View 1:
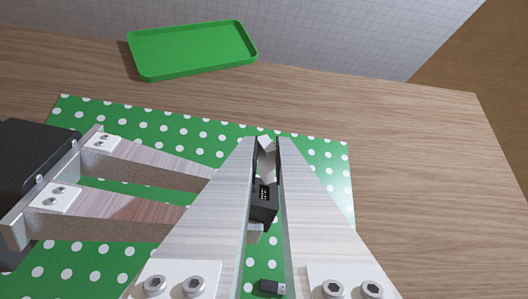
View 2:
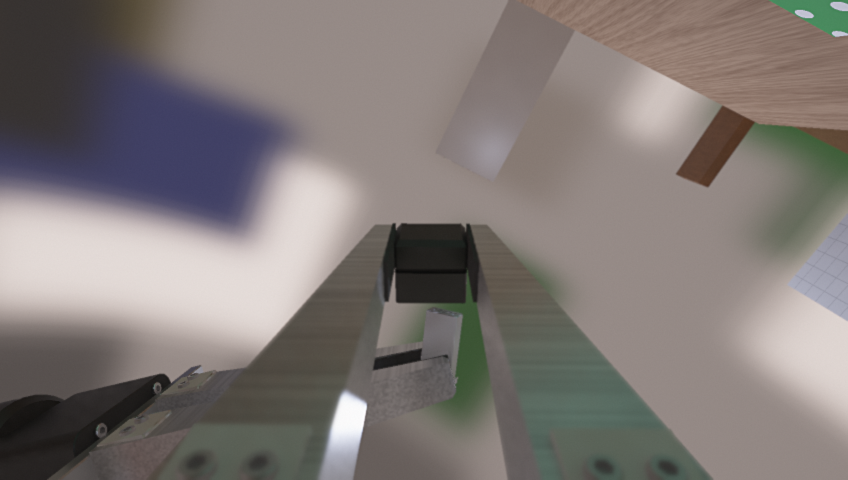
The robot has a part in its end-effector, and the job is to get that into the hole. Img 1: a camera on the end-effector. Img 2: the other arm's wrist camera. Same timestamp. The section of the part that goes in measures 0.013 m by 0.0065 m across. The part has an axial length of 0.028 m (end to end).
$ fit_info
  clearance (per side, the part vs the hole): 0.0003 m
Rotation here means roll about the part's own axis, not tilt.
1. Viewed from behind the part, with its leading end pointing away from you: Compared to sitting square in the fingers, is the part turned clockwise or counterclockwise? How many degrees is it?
counterclockwise, 25°
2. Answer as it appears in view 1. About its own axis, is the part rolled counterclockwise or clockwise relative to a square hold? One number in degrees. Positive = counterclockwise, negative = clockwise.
25
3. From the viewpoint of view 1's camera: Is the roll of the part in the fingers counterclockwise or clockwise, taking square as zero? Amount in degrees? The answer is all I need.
counterclockwise, 25°
